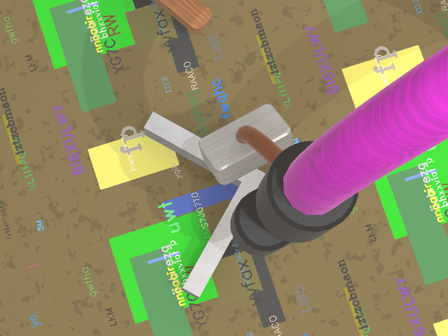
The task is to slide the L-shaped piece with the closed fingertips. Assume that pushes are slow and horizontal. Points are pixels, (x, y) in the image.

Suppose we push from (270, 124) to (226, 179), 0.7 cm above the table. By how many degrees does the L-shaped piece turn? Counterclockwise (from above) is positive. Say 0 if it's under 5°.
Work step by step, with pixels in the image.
In the image, it goes mostly down.
The center of mass is at (211, 195).
The push's line passes through the center of mass.
Pushing down, through the center of mass, slides it with almost no turn.
Answer: 0
